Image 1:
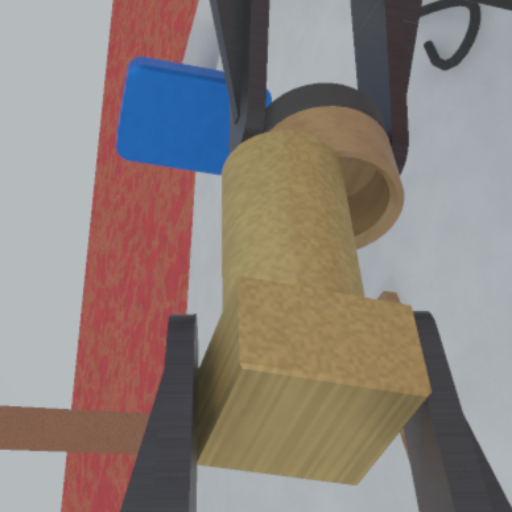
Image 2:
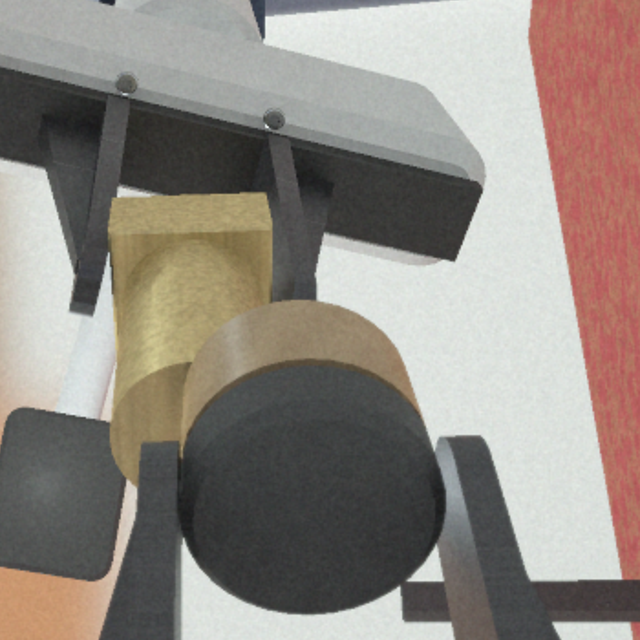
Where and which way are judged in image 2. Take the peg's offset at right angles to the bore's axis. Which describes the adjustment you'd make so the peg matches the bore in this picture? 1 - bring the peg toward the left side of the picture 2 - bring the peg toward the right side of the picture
2

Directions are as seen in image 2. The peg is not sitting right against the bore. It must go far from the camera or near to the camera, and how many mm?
Near to the camera, by 6 mm.

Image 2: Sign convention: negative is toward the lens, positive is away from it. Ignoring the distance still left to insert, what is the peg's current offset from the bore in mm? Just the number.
6

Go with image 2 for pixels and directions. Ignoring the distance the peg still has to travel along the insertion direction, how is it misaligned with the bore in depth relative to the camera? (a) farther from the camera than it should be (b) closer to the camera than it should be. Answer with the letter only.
a
